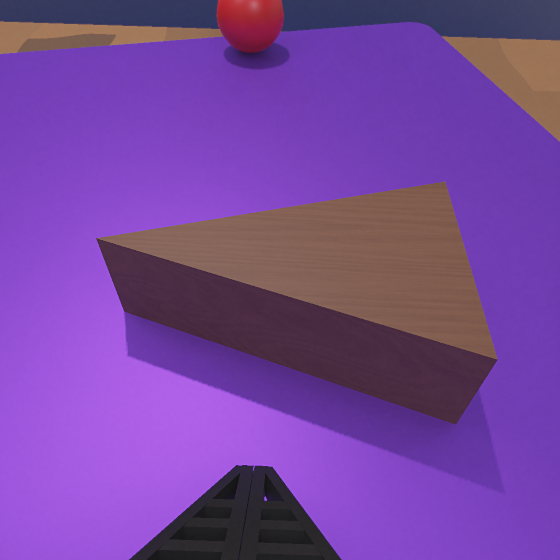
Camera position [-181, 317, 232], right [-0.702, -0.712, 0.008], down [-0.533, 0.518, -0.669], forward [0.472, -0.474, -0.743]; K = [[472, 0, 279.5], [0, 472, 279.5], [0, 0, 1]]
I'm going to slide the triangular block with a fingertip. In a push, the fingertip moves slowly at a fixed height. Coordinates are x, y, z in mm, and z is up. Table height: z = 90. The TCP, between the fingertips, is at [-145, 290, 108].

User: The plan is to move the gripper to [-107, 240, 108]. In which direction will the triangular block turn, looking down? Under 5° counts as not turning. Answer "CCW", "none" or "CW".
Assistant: CW
